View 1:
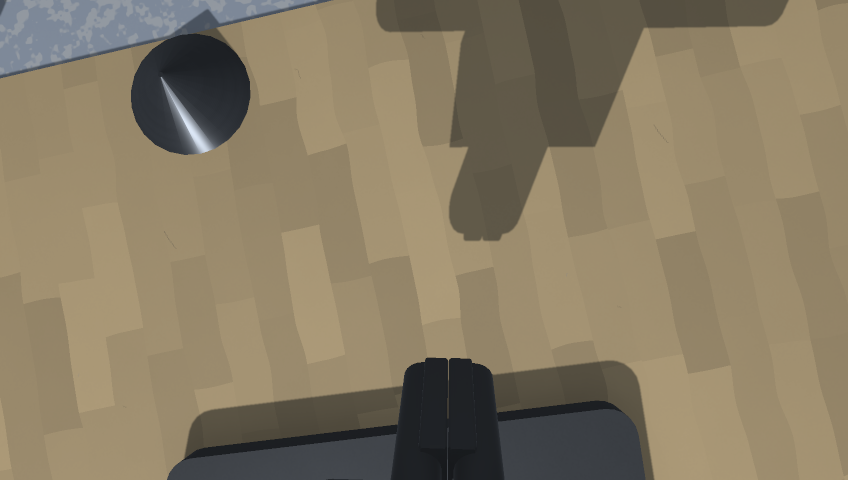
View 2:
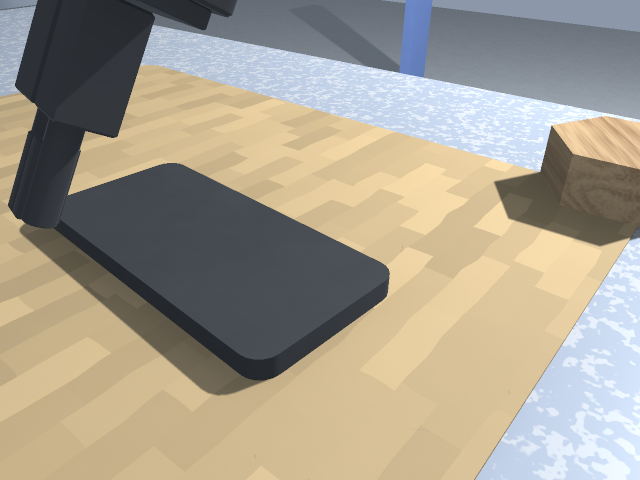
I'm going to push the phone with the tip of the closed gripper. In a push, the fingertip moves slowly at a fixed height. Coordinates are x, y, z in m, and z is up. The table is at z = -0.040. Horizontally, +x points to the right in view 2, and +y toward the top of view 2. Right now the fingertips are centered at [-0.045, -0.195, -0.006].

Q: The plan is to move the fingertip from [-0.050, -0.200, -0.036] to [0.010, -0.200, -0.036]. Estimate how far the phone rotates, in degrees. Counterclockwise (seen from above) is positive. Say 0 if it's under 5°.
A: 16
